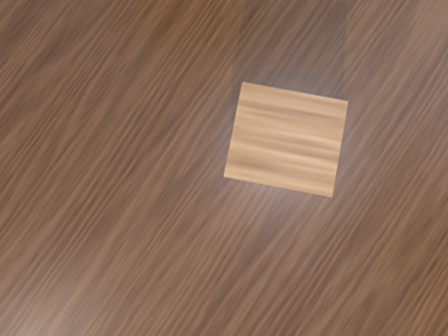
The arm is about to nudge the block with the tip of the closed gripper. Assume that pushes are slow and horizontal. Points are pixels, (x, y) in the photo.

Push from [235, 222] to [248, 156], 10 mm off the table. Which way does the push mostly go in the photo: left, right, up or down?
up

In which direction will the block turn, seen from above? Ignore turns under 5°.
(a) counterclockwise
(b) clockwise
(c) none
b
